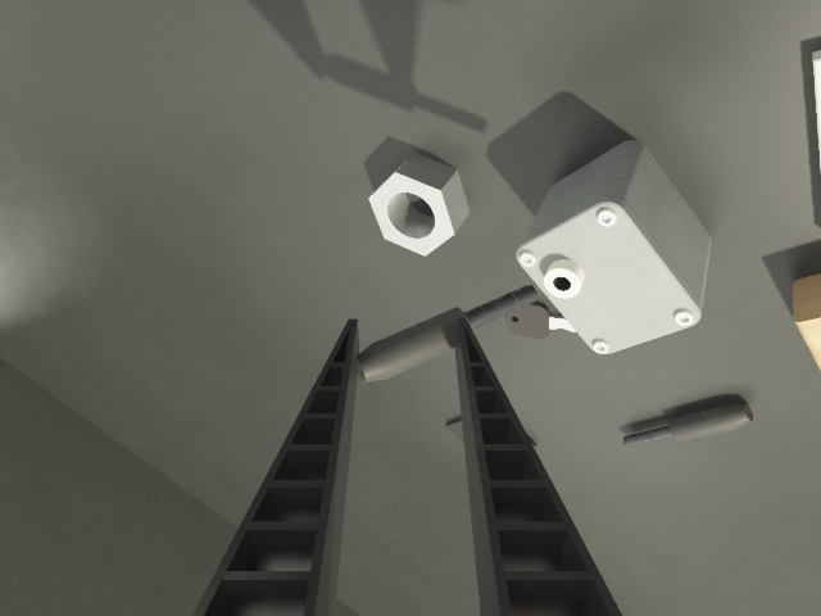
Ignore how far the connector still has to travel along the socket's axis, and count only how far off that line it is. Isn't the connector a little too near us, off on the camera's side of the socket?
Yes

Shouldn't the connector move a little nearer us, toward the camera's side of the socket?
No

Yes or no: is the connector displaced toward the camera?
Yes

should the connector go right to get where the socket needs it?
yes

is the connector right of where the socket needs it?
no

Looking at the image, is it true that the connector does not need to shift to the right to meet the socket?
No

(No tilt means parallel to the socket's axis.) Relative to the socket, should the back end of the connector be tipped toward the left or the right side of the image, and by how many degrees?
Toward the right side, 34 degrees

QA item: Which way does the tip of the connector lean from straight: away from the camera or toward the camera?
The tip leans 8° toward the camera.

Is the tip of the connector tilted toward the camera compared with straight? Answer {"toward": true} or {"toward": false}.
{"toward": true}

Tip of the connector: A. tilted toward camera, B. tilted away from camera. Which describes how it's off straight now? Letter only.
A
